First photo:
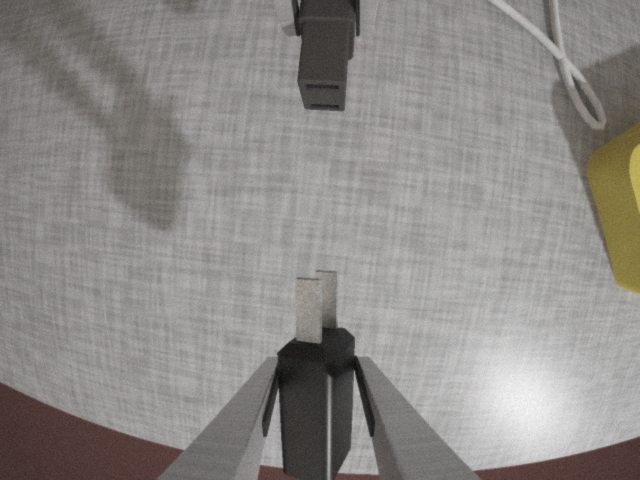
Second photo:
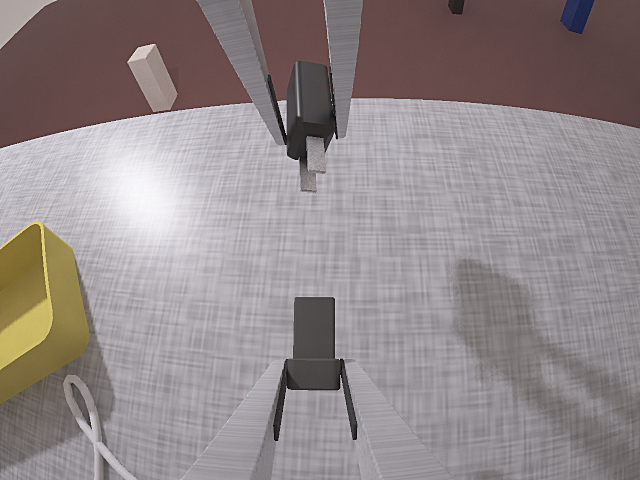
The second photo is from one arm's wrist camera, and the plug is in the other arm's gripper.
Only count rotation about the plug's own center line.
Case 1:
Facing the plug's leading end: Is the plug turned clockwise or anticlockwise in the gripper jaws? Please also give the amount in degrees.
21° clockwise
